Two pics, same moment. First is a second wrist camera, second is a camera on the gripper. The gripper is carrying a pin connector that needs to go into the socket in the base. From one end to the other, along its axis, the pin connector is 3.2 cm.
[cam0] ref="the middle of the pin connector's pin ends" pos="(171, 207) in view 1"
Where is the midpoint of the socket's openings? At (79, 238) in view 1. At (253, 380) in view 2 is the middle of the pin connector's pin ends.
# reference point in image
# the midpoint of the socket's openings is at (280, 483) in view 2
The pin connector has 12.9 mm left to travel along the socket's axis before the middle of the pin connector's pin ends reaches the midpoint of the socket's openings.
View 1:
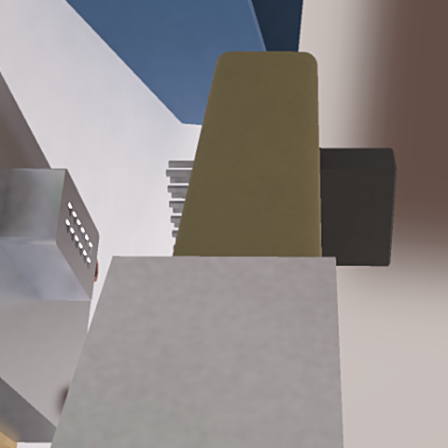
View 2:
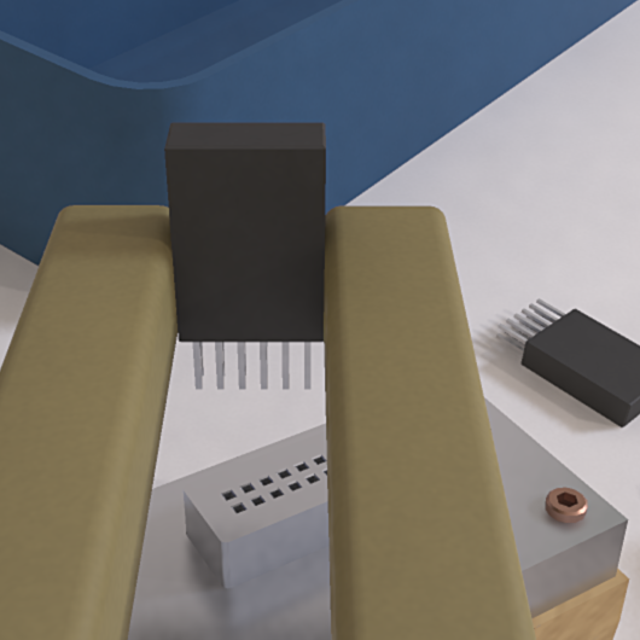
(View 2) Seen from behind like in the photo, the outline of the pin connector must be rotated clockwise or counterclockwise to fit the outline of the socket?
counterclockwise
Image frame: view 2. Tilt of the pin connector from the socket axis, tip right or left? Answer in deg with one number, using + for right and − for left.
0.0
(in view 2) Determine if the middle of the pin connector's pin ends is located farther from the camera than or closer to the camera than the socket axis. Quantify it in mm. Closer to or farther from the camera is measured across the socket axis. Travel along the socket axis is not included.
4 mm farther
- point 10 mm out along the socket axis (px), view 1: (149, 238)
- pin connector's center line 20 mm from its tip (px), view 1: (310, 207)
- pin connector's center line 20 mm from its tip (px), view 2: (249, 233)
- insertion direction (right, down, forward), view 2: [0.01, 0.83, 0.56]
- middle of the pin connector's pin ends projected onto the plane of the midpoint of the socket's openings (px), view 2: (255, 463)
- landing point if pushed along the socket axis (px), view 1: (82, 206)
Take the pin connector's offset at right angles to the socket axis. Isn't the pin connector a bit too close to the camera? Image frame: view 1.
No
